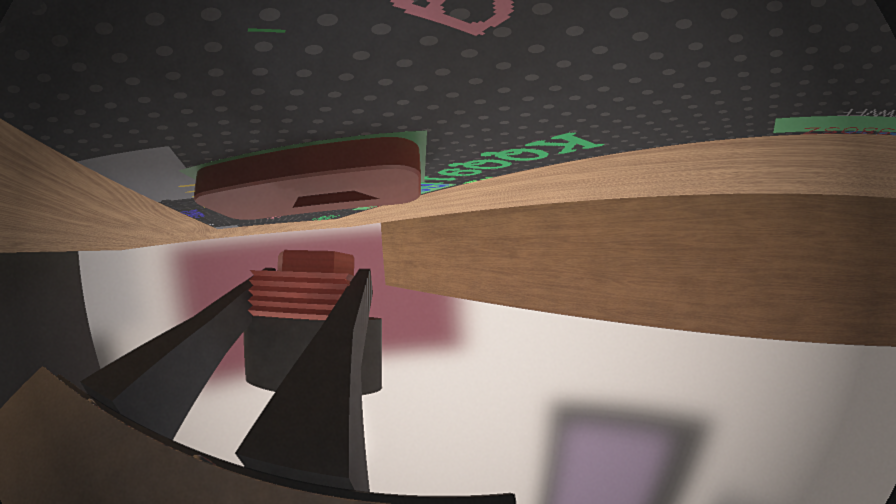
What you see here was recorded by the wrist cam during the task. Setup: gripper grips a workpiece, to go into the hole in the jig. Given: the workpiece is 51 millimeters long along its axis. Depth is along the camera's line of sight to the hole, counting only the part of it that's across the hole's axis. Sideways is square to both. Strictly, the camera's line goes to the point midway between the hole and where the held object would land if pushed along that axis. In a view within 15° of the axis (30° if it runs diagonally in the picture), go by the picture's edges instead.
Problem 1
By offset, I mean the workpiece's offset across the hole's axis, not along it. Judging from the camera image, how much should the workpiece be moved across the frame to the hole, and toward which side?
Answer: 7 mm toward the right
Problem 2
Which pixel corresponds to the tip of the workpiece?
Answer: (311, 252)
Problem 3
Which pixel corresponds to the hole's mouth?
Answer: (330, 198)
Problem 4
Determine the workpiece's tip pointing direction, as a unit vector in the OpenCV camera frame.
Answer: [0.01, -0.99, 0.11]
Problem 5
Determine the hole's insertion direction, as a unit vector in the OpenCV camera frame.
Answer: [-0.08, -0.99, 0.08]
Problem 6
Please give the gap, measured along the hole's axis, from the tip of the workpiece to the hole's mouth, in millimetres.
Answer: 21 mm
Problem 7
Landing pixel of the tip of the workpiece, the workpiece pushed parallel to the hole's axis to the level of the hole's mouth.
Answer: (311, 199)
